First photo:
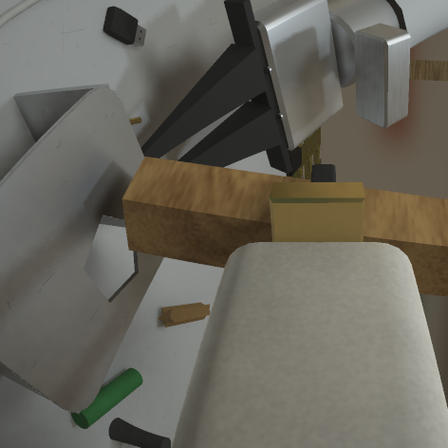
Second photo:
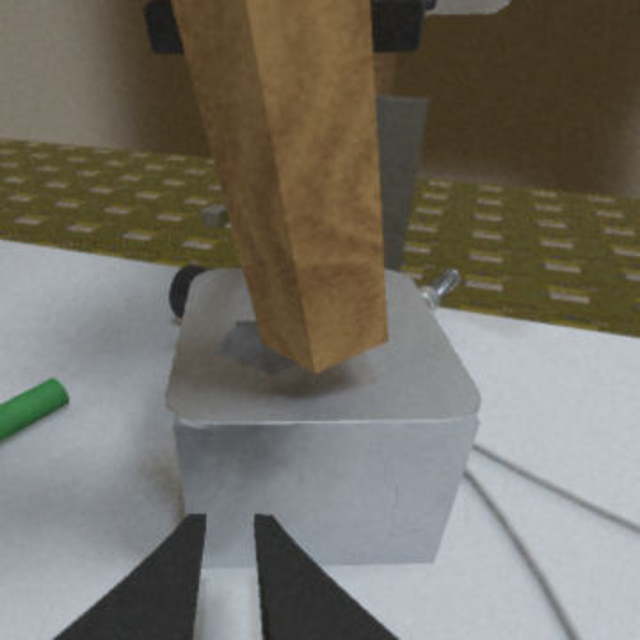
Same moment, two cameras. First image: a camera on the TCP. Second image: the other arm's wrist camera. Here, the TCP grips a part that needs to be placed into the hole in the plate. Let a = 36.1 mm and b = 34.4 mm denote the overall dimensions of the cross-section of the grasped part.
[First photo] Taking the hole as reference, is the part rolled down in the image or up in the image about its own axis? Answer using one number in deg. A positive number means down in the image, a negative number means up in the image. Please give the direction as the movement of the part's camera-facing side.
-15
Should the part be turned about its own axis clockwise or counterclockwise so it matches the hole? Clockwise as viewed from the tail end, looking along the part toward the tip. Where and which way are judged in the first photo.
counterclockwise
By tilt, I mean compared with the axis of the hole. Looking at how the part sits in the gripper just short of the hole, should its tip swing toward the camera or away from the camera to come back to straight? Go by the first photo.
Its tip should swing 13° away from the camera.
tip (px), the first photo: (141, 204)
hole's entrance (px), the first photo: (114, 256)
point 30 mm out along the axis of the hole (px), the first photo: (175, 267)
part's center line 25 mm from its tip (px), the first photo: (201, 214)
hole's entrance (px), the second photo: (270, 342)
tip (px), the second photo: (326, 330)
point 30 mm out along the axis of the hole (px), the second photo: (270, 252)
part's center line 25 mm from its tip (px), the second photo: (314, 250)
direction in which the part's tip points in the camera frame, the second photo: [0.19, 0.69, 0.70]
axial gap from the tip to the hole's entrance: 0.0129 m
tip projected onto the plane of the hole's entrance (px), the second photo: (323, 368)
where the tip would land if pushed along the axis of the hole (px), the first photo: (117, 201)
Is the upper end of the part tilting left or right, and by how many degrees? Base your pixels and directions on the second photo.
Left, 12 degrees
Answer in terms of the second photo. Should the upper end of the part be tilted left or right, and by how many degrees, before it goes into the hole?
Right, 12 degrees
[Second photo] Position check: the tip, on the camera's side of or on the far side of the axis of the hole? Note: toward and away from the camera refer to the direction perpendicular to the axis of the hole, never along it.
camera's side
